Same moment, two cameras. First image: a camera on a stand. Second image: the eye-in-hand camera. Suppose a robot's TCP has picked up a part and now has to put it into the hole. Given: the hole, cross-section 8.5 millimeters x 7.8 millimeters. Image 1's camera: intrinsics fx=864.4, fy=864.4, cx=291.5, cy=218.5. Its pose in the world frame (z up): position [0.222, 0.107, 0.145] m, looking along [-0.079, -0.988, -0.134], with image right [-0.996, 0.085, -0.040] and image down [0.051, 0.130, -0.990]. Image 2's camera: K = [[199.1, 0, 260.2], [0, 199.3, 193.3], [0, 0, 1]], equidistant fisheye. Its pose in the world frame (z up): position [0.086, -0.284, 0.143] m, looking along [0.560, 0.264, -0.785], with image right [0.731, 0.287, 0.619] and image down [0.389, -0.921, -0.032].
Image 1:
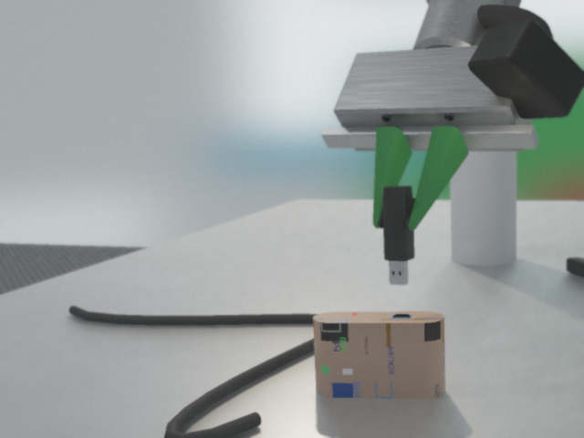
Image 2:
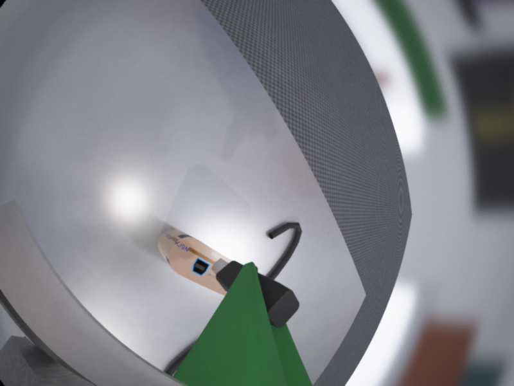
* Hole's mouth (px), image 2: (200, 267)
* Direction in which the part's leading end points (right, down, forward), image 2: [-0.61, 0.00, 0.80]
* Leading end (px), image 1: (400, 283)
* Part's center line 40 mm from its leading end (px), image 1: (397, 201)
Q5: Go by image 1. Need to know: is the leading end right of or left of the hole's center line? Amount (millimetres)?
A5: Left, 0.4 mm
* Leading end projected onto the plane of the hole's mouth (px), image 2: (205, 259)
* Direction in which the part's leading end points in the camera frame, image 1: [0.04, 0.99, 0.10]
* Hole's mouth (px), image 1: (401, 316)
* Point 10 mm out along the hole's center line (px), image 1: (401, 296)
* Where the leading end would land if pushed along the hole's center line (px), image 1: (400, 318)
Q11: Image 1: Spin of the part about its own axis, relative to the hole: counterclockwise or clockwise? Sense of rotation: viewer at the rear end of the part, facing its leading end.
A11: Clockwise
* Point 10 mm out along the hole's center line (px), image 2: (207, 272)
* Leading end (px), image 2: (218, 267)
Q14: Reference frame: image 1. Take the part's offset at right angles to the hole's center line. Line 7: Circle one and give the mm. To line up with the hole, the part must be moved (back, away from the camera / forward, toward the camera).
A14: Back, away from the camera, 5.6 mm
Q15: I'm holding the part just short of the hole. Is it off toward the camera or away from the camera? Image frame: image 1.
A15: It's off toward the camera.
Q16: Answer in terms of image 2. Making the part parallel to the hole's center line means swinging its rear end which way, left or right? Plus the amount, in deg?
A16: Right, 1 degree
